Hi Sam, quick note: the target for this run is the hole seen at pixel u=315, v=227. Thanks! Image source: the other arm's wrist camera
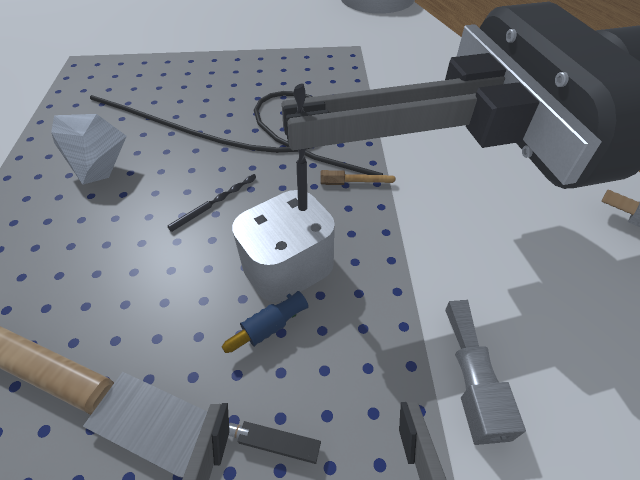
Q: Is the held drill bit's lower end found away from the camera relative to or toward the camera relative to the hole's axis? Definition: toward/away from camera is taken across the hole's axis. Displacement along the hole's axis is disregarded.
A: away
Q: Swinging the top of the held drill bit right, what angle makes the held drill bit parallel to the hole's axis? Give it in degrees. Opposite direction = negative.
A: -1
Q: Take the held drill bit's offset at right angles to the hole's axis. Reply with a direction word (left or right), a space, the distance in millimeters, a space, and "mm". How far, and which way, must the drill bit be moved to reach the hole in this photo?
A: right 5.4 mm
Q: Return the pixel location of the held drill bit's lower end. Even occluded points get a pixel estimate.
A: (302, 208)
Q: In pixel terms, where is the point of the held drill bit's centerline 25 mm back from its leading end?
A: (301, 164)
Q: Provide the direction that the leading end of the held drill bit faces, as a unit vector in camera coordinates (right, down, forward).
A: [-0.01, 0.64, 0.77]
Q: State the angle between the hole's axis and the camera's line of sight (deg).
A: 40
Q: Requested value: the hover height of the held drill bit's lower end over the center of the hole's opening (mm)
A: 7.4
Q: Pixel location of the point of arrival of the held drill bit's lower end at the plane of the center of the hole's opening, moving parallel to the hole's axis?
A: (303, 219)
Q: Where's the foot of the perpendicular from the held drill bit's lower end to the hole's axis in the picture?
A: (315, 216)
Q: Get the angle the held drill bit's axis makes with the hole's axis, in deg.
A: 2
